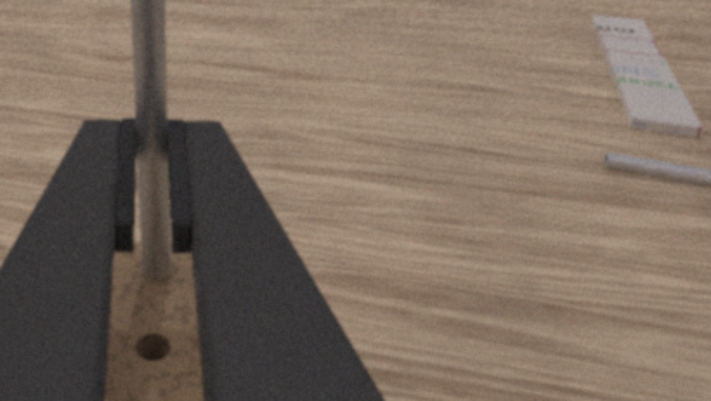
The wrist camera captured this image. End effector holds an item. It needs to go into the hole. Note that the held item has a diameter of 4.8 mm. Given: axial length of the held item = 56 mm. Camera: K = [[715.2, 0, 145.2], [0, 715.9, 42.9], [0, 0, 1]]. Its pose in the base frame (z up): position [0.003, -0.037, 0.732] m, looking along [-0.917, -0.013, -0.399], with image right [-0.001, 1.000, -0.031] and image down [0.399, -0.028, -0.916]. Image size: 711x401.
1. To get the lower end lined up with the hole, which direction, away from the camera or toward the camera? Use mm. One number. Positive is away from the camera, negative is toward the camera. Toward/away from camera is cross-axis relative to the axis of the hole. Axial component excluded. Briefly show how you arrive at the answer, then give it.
Lower end at [156, 267], hole at [152, 346]
Gap along the axis ≈ 1.5 mm
Pushed straight in, it lands at [156, 275]
Its miss has a component of 71.3 px away from the camera
Scale that way ≈ 4.8 px/mm
Offset = 71.3 / 4.8 = 14.9 mm
=> -14.9

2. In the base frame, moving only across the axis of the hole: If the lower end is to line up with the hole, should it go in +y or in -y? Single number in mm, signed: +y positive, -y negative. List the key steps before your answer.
Move right ≈ -0.9 mm, along [-0.01, 1.00, 0.00]
Move away from the camera ≈ -14.9 mm, along [-1.00, -0.01, 0.00]
y: -0.9 × 1.0 + -14.9 × -0.01 = -0.8 mm
=> -0.8

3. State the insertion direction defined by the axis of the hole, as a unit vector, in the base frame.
[0.00, 0.00, -1.00]

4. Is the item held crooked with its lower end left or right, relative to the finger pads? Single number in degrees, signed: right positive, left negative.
+2

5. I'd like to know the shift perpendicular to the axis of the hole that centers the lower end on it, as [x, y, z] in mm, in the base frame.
[14.9, -0.7, 0.0]

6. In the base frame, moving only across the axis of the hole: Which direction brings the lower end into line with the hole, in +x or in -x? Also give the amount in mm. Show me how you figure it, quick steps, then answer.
Move right ≈ -0.9 mm, along [-0.01, 1.00, 0.00]
Move away from the camera ≈ -14.9 mm, along [-1.00, -0.01, 0.00]
x: -0.9 × -0.01 + -14.9 × -1.0 = 14.9 mm
=> +x, 14.9 mm

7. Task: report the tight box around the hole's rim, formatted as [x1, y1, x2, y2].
[135, 333, 170, 361]

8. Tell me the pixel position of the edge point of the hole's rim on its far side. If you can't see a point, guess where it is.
[152, 333]

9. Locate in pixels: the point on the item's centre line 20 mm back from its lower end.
[152, 163]

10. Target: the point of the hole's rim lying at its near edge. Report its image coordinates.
[153, 361]

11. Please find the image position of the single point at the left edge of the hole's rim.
[135, 347]

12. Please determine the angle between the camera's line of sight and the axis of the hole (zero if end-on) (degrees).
43°

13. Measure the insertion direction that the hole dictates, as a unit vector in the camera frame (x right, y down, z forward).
[0.03, 0.92, 0.40]

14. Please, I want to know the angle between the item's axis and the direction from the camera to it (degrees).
49°

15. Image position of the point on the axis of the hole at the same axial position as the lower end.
[152, 338]

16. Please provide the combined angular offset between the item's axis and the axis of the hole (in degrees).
0°

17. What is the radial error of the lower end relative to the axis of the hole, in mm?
14.9 mm
